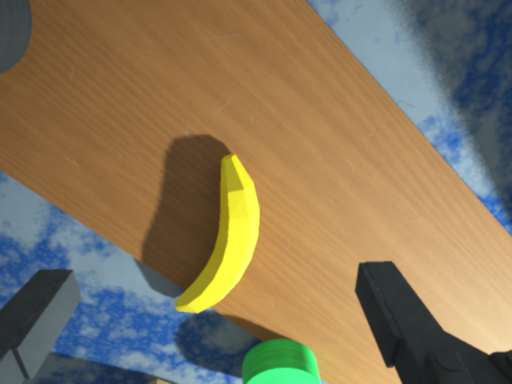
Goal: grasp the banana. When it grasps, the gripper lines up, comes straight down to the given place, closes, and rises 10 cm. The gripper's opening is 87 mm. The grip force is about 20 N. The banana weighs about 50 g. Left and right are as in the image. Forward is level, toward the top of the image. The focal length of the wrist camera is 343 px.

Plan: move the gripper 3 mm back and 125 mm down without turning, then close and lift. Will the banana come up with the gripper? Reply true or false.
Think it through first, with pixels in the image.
Open fingertips: (164, 156) and (298, 154)
Their height above the table: 7 mm
Way in: clear.
The fingers overlap it by 4 mm from their tips.
They meet a corner or a slope.
That's too steep for friction to hold.
Answer: false

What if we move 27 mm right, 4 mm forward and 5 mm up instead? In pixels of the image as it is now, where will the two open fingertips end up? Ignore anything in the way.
(161, 283) and (451, 275)

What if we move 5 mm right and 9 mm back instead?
(100, 304) and (368, 297)
